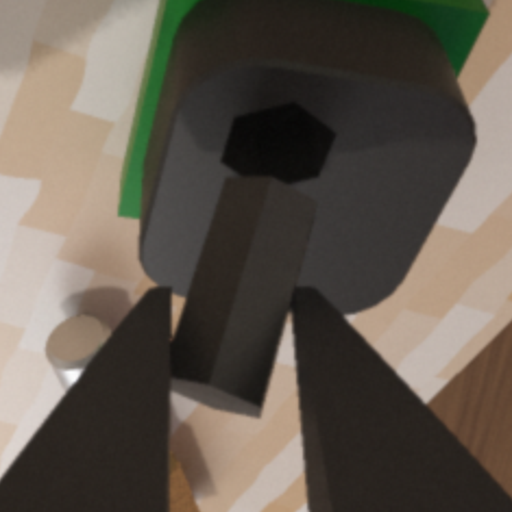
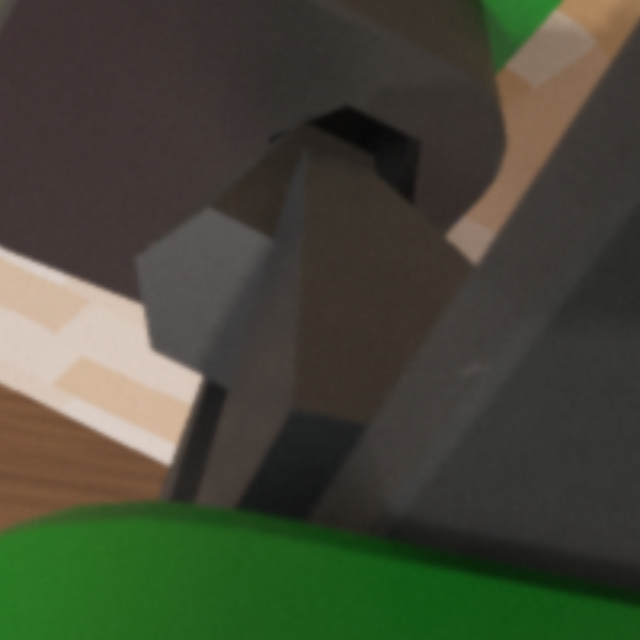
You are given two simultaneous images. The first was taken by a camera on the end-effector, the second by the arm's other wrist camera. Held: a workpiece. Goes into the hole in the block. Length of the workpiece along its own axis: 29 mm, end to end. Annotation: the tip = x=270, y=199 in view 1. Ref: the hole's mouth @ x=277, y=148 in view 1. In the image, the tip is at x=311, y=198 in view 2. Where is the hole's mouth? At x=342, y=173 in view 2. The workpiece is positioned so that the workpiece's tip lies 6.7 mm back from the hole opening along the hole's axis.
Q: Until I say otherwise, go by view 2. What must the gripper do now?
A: Swing the workpiece's back end 13° to the right and 26° further from the camera, pivoting on its tip. Turn it 12° clockwise, as seen from its back end. Shift the workpiece 3.3 mm to the right and 2.8 mm further from the camera. Then push it straight in.
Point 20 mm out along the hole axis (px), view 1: x=290, y=248
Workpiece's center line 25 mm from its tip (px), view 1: x=220, y=366
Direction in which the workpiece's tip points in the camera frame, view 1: [0.31, -0.84, 0.45]
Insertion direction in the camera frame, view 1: [0.00, -0.63, 0.78]
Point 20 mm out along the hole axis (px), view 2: x=349, y=315
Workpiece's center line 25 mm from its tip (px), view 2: x=238, y=284
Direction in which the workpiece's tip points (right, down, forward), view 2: [0.25, -0.36, 0.90]
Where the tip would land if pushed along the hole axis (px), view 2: x=310, y=153
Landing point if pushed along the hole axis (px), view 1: x=267, y=168

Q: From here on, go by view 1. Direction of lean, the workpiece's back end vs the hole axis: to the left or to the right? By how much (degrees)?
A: Left, 21°

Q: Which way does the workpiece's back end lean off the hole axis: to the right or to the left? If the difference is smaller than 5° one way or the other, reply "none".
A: Left

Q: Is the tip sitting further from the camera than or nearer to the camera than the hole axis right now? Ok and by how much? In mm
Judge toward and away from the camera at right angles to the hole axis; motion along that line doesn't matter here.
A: Further, 3.8 mm

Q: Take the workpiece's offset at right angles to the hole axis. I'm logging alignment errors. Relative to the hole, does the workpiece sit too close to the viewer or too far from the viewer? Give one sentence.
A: It sits too far from the viewer.
